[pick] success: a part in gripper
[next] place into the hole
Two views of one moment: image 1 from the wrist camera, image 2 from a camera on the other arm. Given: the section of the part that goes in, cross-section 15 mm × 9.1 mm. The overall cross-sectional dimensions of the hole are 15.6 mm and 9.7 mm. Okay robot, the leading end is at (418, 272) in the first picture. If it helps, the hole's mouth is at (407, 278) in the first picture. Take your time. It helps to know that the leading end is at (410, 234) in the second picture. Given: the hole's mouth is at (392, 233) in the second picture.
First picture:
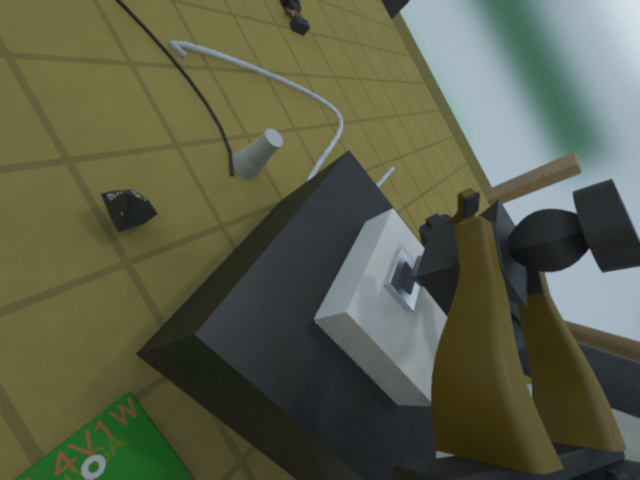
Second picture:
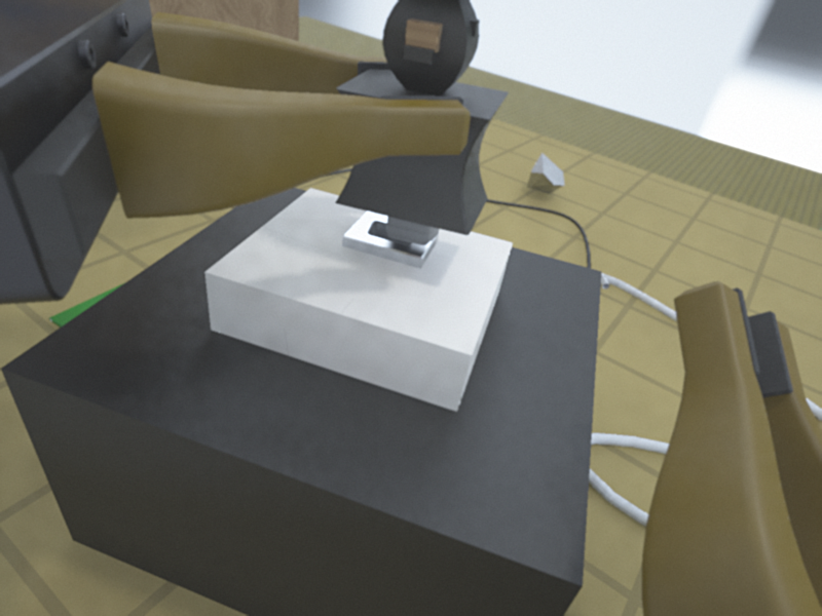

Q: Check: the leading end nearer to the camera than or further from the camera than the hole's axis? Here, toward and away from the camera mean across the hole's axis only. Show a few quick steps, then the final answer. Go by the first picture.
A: The first picture: leading end at (418, 272), hole at (407, 278)
The second picture: leading end at (410, 234), hole at (392, 233)
Let g be the gap along the axis, d the offset away from the first picture's camera, and s the offset downward in the first picture
s ≈ -1.4 mm
In the first picture it looks 5.7 mm out along the axis: 0.86 g + 0.51 d = 5.7
In the second picture it looks 0.2 mm out along the axis: 0.88 g - 0.38 d - 0.29 s = 0.2
Solving: g = 2.7 mm, d = 6.7 mm
Answer: further

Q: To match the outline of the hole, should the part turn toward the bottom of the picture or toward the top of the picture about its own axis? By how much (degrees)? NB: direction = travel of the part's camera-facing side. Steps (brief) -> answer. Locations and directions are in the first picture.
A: Across its leading end, its midline runs from (413, 265) to (423, 278)
Matched to the hole, that would run from (413, 265) to (423, 278)
So it's rolled about 0°
Answer: 0 degrees

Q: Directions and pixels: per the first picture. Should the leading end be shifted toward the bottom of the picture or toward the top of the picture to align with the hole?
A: down

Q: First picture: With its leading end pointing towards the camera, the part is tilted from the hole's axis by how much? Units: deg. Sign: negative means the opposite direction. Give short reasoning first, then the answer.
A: Leading end at (418, 272)
50 mm back along its center line: (539, 241)
If it were straight, that would be at (537, 236)
The difference has a component of 0.4 px nearer to the camera
At about 0.59 px/mm, that's 0.4 / 0.59 = 0.7 mm
Its back end leans asin(0.7 / 50) = 1° that way, so its leading end points further from the camera
Answer: -1
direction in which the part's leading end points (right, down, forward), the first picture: [-0.65, 0.30, 0.70]
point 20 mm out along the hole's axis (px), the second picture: (400, 170)
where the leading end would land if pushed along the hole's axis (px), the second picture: (409, 242)
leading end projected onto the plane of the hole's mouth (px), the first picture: (413, 273)
